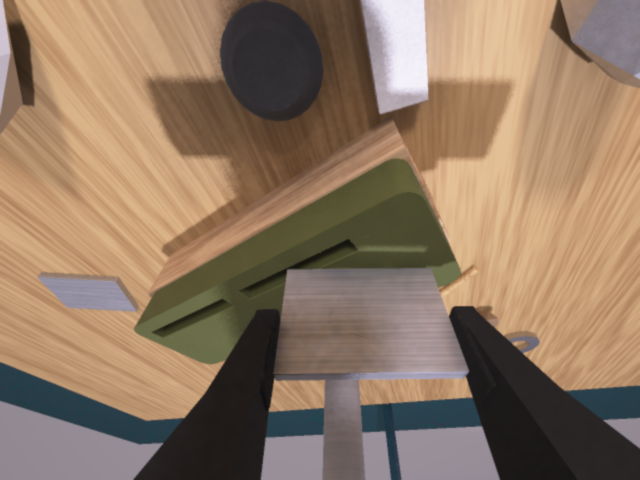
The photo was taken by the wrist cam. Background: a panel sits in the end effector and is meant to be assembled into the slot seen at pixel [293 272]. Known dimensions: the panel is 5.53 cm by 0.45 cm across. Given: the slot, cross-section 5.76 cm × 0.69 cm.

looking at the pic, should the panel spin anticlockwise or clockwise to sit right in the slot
anticlockwise
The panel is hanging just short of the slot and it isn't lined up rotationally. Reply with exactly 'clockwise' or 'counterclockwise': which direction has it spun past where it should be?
clockwise
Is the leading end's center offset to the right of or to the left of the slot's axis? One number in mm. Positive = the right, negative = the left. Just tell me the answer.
26.3
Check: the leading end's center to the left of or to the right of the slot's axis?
right
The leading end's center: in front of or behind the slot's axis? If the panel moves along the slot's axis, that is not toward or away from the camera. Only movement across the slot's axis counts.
in front
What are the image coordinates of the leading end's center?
(358, 272)
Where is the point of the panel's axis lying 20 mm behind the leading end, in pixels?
(363, 316)
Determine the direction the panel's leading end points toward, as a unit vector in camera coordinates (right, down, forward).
[-0.01, -0.69, 0.73]
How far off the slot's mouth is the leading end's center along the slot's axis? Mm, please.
3.6 mm
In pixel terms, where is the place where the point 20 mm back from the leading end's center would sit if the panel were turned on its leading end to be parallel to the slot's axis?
(362, 316)
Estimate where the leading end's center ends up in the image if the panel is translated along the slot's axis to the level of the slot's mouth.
(358, 265)
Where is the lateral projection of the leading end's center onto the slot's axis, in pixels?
(292, 279)
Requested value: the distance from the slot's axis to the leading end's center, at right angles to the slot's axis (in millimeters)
27.0
